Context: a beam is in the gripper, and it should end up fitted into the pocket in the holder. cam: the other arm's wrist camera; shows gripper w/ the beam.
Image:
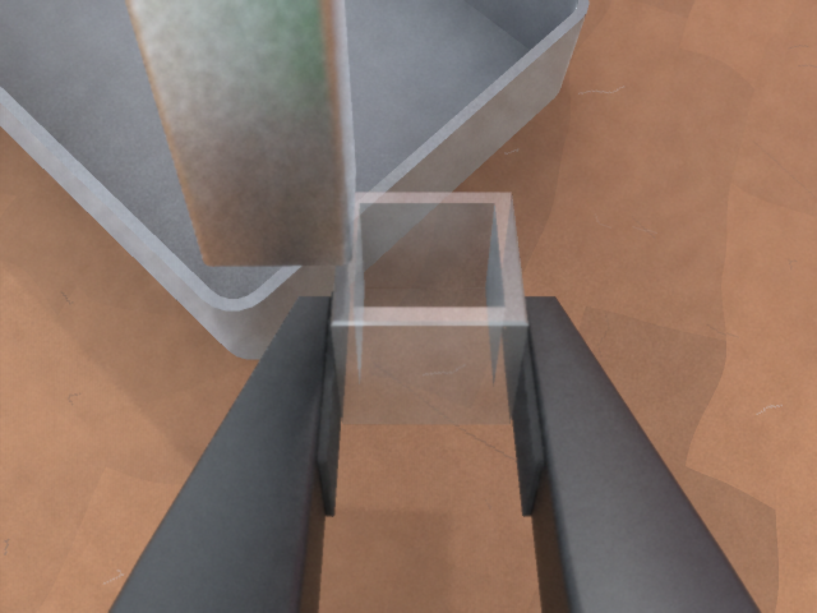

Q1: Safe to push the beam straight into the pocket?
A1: No. Shift the beam 20.4 mm right and 2.5 mm closer to the camera. Then slide it straight in.
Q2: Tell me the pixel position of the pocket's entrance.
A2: (428, 252)
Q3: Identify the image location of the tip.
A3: (283, 212)
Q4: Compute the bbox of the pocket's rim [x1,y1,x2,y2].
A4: [353, 203, 505, 306]
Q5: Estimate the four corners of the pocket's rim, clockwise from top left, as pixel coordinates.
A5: (359, 203), (494, 203), (505, 306), (353, 306)
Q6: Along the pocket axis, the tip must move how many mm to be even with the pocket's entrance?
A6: 7.2 mm
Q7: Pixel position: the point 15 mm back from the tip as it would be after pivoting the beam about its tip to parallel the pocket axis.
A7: (268, 125)
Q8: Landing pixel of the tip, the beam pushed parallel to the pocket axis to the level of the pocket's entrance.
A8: (289, 248)
